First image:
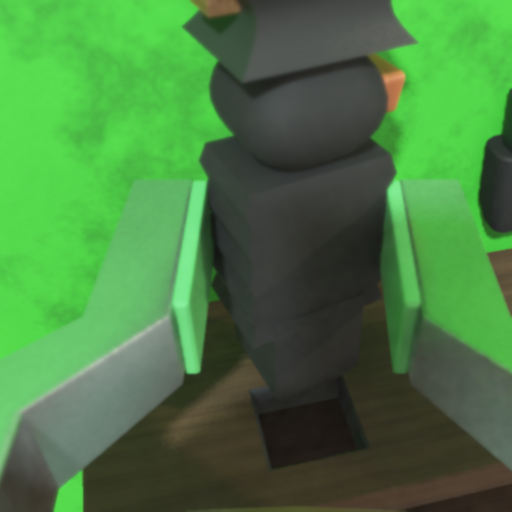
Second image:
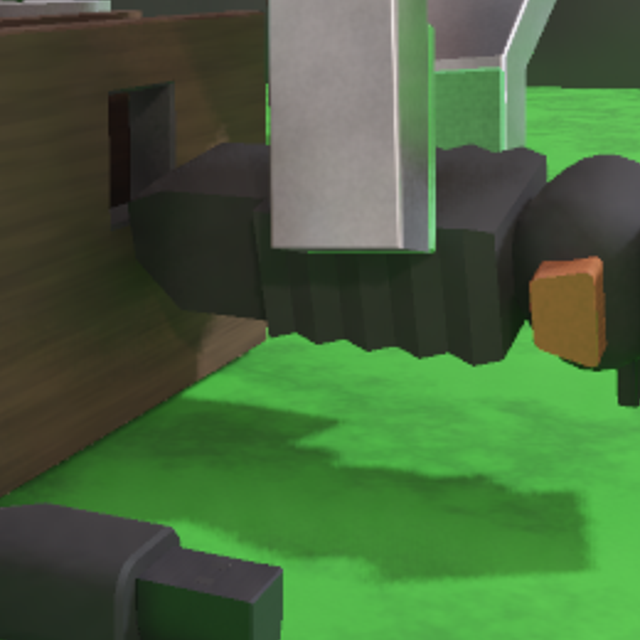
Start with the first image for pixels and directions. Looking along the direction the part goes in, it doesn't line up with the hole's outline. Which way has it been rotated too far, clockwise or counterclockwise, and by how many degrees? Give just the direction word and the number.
counterclockwise 14.7
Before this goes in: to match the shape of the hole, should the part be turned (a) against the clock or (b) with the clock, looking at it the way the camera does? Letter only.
b
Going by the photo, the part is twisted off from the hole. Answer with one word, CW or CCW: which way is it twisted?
CCW
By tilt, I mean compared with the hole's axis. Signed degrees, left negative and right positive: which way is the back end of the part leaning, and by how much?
+1.5°
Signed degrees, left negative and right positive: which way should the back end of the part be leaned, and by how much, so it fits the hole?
-1.5°
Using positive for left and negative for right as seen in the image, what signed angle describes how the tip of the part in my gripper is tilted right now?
1.5°
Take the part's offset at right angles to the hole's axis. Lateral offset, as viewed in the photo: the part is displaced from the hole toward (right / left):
Left
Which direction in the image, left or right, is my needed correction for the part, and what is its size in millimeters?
Right, 2.2 mm
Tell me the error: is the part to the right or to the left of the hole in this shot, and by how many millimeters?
To the left, 2.2 millimeters
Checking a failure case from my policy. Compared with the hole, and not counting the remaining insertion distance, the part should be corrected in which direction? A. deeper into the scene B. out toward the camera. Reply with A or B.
B
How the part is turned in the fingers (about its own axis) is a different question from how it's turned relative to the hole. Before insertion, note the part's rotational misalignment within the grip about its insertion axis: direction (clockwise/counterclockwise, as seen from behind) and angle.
Counterclockwise, 28.3°
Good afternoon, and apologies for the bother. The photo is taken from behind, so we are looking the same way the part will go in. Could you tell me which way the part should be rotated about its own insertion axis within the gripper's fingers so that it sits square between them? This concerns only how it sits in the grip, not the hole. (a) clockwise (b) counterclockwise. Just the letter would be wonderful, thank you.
a
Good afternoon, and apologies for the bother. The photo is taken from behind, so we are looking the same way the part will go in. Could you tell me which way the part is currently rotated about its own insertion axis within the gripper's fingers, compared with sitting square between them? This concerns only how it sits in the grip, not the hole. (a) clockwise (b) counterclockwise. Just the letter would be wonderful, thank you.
b
